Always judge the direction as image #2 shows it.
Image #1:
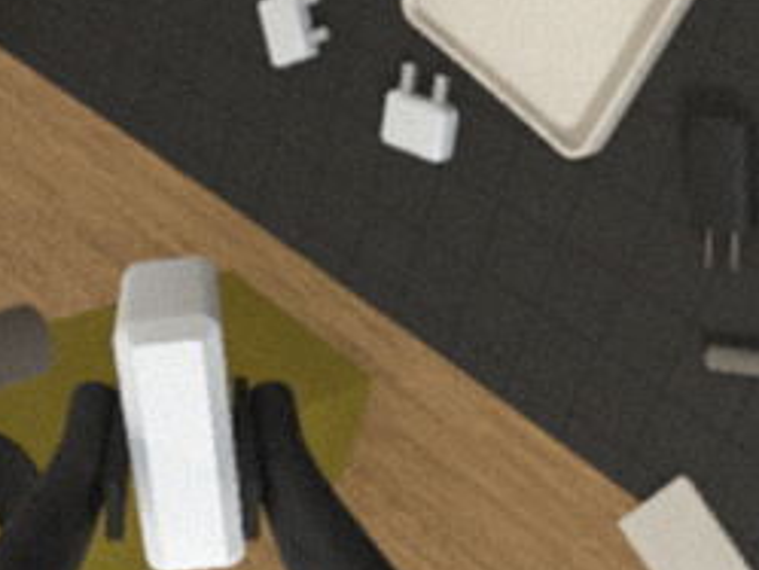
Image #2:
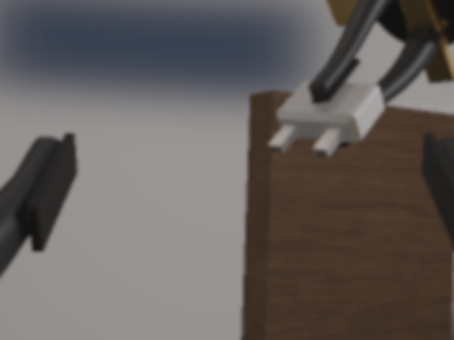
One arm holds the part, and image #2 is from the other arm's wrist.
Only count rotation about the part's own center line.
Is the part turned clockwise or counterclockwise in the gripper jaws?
clockwise
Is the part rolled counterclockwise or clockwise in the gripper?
clockwise
